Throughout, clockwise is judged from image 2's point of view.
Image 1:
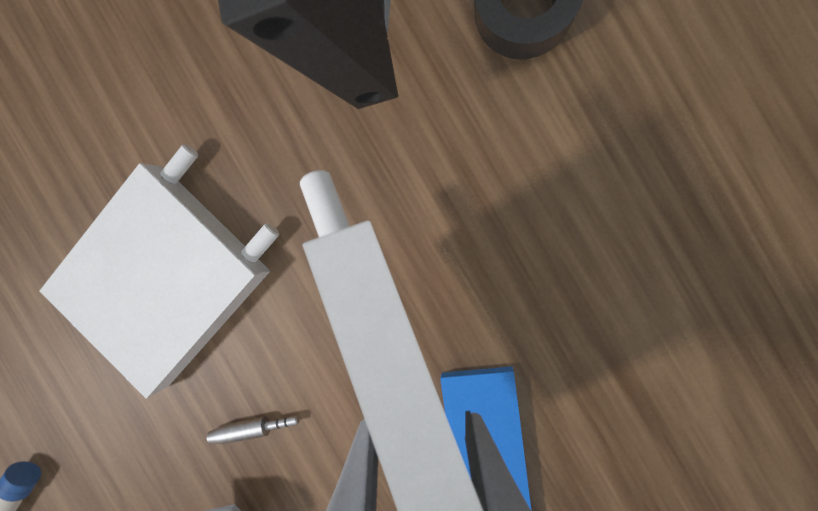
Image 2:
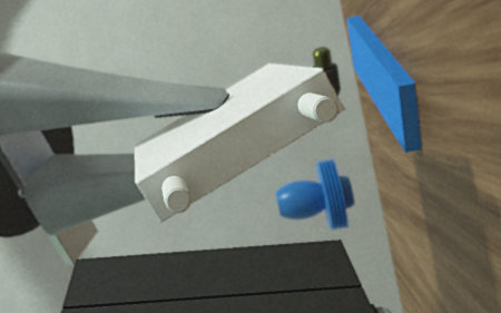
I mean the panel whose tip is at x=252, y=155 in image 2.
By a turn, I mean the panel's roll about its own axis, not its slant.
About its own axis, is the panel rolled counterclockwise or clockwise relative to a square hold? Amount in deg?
counterclockwise, 6 degrees
